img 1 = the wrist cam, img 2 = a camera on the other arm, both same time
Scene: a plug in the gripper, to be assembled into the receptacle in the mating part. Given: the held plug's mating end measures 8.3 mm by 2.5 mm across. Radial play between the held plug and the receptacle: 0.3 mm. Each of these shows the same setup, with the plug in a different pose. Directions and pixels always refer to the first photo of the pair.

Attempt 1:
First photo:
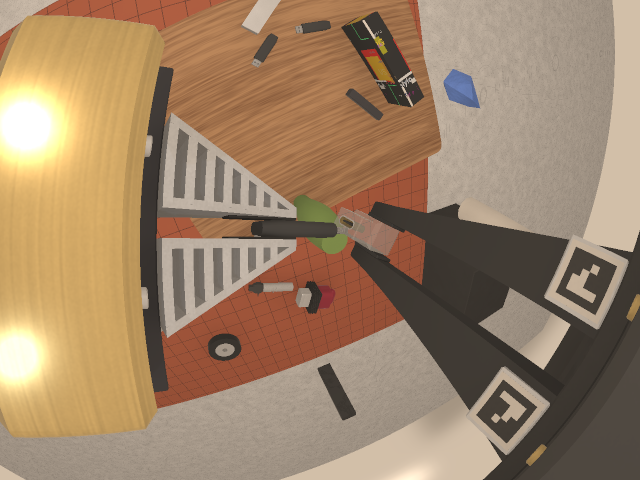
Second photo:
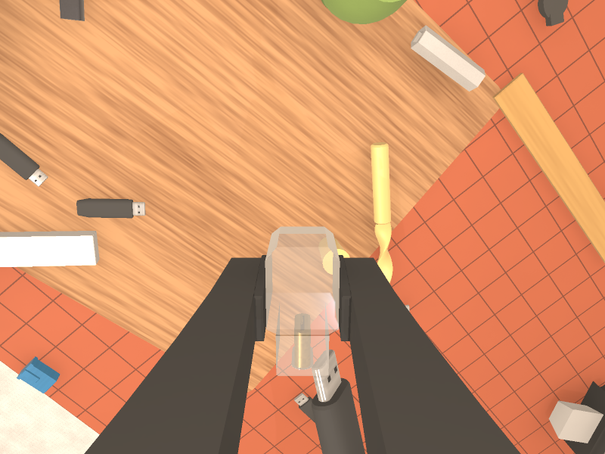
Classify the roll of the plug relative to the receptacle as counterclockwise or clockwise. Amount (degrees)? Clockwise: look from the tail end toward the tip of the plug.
23 degrees counterclockwise
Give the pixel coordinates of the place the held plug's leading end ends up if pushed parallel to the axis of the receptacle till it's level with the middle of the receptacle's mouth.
(342, 231)

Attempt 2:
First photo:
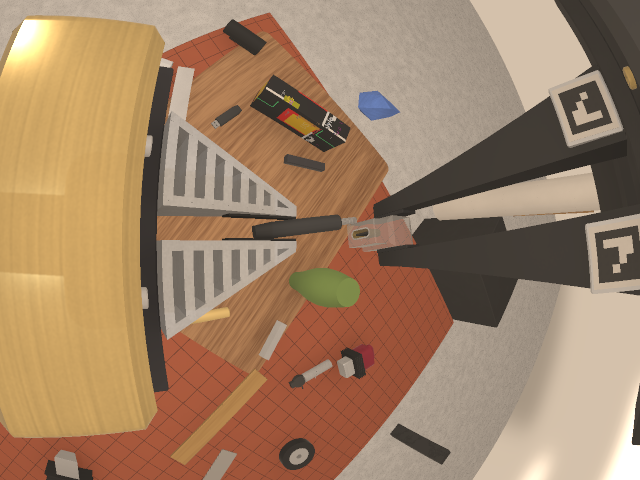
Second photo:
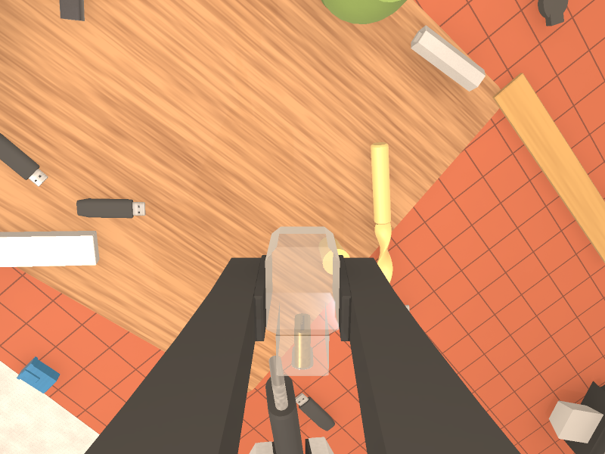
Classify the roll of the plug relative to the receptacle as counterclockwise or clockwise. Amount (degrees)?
8 degrees clockwise
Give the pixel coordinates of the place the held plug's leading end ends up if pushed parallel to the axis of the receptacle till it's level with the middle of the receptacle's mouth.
(358, 220)

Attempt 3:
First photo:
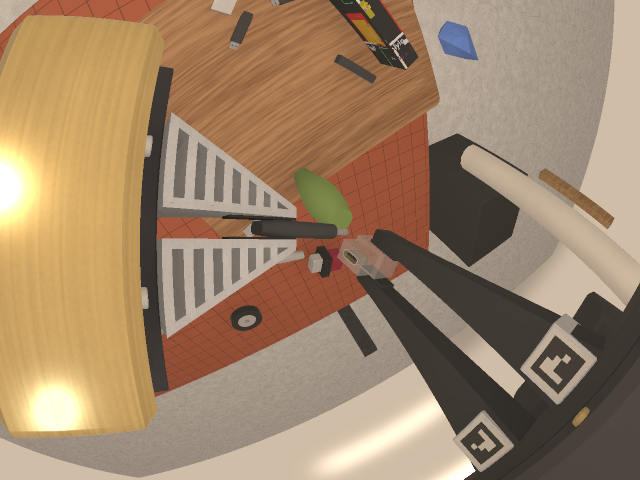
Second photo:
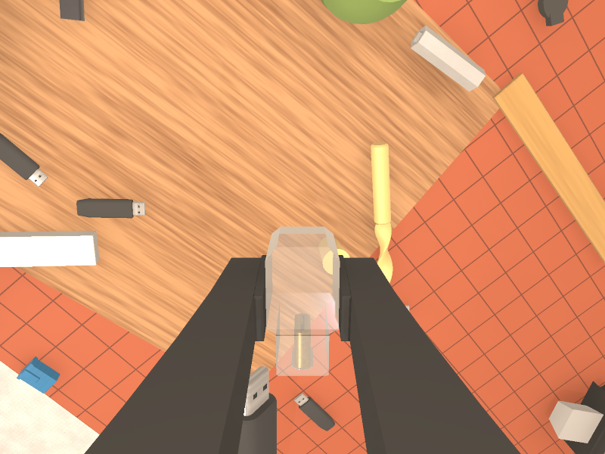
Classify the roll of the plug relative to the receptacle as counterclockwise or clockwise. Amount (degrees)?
29 degrees counterclockwise
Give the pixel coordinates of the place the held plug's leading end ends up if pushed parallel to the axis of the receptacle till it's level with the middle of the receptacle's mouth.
(352, 232)

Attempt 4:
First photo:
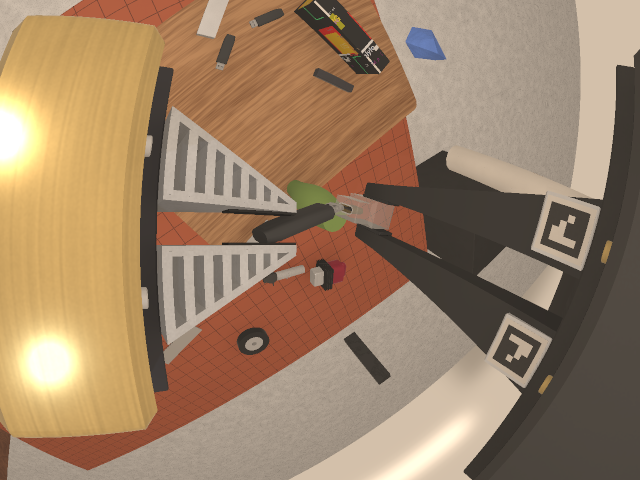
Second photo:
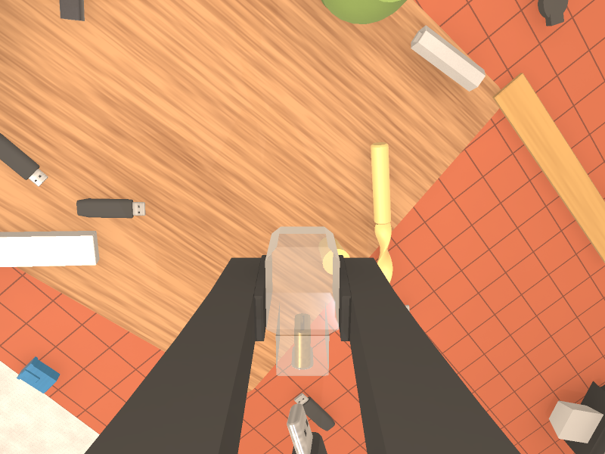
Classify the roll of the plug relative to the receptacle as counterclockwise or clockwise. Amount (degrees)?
4 degrees counterclockwise
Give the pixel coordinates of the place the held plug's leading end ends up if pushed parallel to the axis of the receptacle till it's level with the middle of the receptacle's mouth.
(353, 207)

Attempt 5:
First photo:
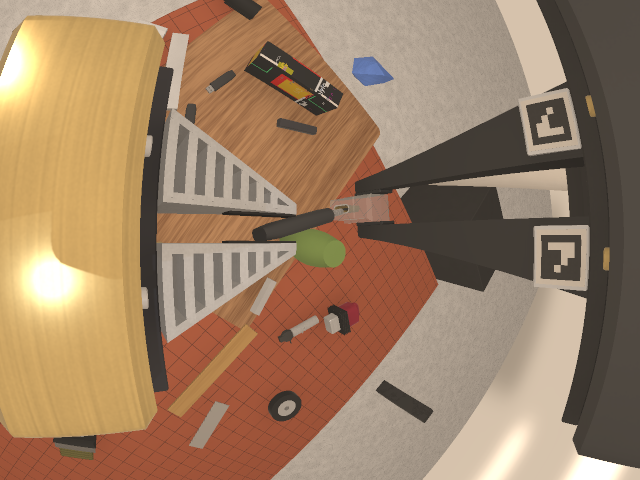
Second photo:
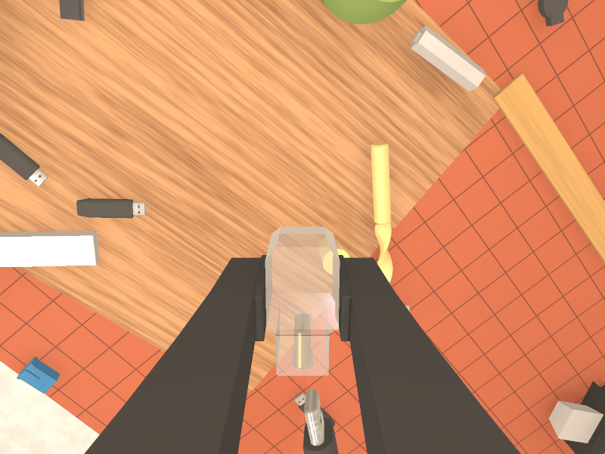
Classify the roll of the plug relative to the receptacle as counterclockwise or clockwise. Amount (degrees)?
2 degrees counterclockwise
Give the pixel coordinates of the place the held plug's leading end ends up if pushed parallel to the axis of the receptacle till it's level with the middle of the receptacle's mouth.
(348, 212)

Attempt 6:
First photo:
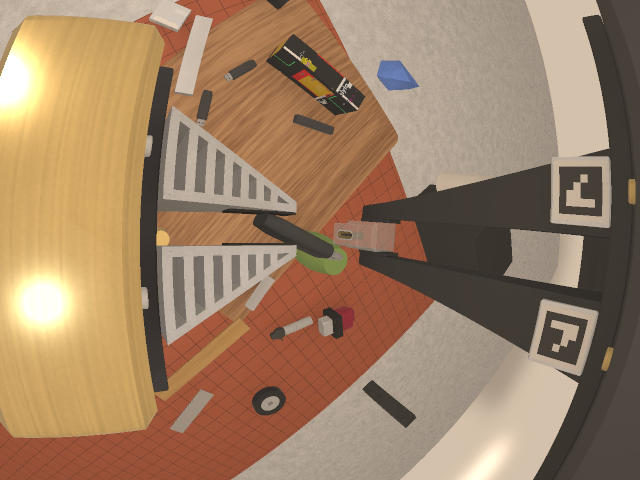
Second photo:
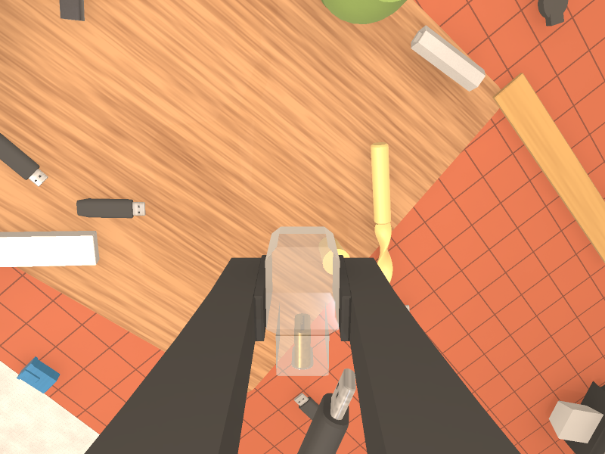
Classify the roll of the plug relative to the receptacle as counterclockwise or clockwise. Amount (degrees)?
6 degrees counterclockwise
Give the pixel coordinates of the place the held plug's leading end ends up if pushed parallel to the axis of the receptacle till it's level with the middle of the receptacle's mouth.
(343, 257)
